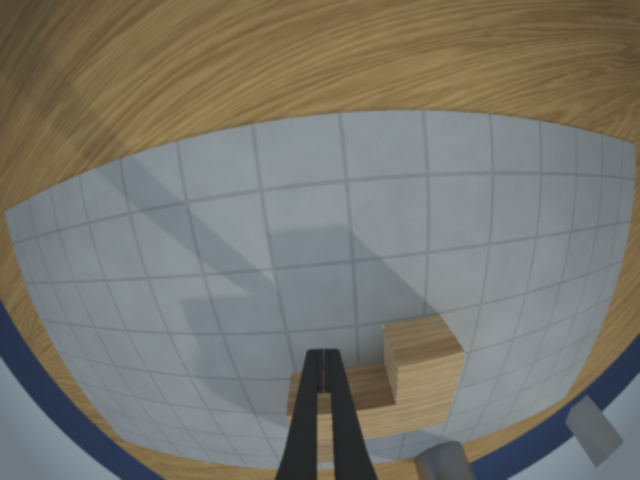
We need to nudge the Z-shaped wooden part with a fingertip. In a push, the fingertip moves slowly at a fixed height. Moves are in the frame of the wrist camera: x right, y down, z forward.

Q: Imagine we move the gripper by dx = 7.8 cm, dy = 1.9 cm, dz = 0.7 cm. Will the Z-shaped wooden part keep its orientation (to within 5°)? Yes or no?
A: No

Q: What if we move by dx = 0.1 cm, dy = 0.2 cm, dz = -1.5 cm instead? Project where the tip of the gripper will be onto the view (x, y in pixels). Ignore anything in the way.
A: (325, 371)
